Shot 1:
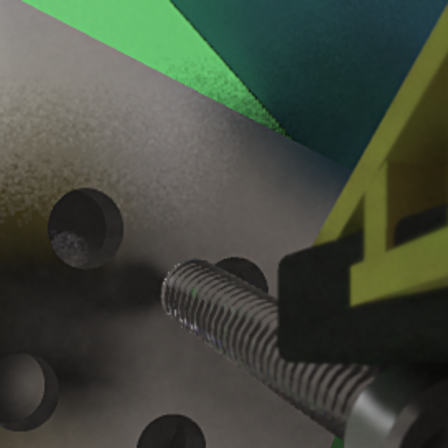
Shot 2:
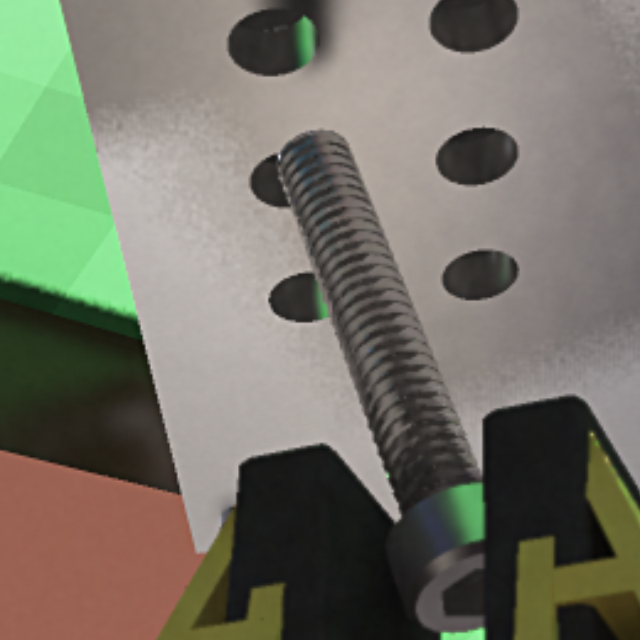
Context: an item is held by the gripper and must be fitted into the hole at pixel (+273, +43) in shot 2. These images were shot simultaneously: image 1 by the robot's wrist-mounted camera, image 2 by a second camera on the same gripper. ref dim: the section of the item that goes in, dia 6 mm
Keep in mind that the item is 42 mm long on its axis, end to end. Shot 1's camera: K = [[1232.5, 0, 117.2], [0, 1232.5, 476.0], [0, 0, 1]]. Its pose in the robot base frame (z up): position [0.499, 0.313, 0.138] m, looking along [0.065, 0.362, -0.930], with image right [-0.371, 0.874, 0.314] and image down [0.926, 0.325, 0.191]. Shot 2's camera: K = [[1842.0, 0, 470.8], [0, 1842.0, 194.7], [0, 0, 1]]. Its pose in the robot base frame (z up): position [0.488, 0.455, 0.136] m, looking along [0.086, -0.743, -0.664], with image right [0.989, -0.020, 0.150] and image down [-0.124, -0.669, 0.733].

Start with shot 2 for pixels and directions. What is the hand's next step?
Swing the item's tail end 9° left and 4° away from the camera, pivoting on its tip. Move the item 1.9 mm left and 6.5 mm towards the camera. Then push it straight in.
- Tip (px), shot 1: [191, 291]
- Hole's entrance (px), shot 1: [234, 295]
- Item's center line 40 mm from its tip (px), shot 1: [440, 447]
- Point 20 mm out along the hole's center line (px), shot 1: [337, 309]
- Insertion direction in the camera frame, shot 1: [-0.31, -0.19, 0.93]
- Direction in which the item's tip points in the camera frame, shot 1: [-0.31, -0.36, 0.88]
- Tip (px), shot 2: [312, 156]
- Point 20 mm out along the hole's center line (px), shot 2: [295, 237]
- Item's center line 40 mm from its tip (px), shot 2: [469, 568]
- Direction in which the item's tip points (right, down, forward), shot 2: [-0.30, -0.66, 0.69]
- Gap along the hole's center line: 6.3 mm
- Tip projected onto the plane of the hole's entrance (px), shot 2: [305, 100]
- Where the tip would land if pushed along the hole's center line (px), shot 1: [166, 287]
